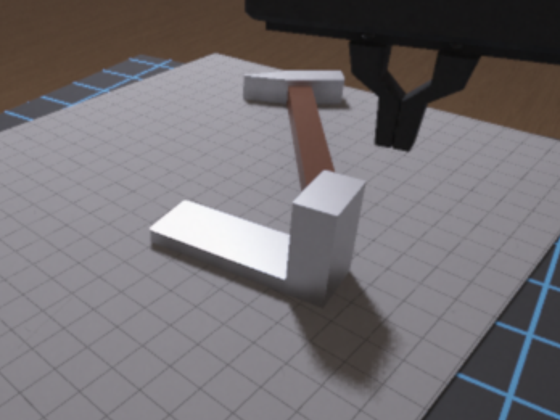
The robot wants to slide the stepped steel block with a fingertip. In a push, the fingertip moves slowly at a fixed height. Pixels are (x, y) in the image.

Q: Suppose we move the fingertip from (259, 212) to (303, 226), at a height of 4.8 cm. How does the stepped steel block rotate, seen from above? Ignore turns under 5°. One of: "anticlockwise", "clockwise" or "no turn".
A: anticlockwise
